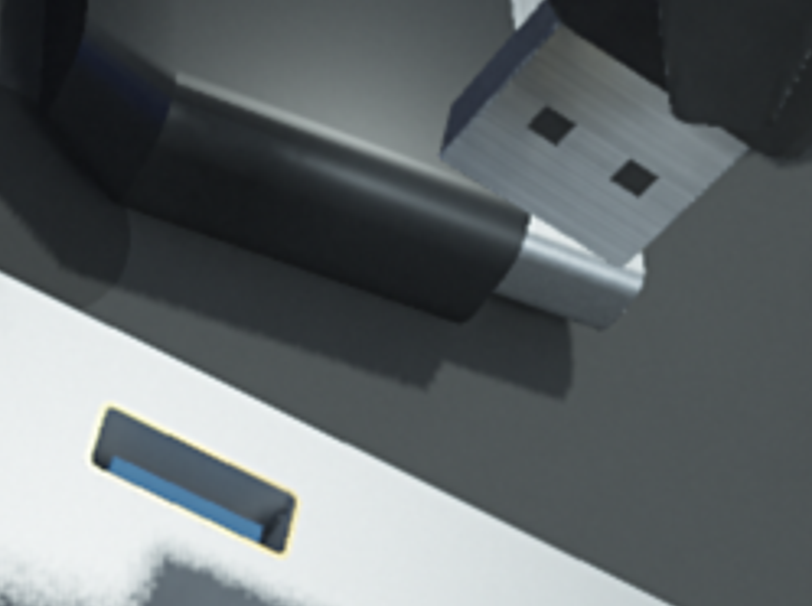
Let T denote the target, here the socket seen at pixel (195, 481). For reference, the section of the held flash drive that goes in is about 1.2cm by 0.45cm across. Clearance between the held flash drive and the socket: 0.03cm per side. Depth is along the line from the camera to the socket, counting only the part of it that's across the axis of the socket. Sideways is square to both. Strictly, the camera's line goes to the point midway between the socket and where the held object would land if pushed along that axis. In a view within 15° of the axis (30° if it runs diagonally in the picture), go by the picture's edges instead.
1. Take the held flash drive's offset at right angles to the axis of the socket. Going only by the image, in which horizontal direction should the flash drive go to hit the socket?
Leftward
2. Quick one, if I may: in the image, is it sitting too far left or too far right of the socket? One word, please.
right
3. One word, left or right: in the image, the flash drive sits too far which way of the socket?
right
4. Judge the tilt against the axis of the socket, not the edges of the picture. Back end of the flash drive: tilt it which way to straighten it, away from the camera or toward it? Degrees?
Away from the camera, 3°
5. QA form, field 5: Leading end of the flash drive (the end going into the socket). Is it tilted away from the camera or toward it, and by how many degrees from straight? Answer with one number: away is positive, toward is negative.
3°
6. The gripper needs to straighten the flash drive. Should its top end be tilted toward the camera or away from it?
away
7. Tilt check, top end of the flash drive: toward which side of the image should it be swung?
Left
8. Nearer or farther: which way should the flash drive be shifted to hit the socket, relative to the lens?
Nearer
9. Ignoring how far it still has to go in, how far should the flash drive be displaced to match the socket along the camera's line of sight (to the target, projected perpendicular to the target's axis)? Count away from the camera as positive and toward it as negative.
-10.7 mm
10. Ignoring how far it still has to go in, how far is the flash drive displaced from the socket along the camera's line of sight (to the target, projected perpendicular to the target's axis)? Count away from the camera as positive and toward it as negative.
+10.7 mm
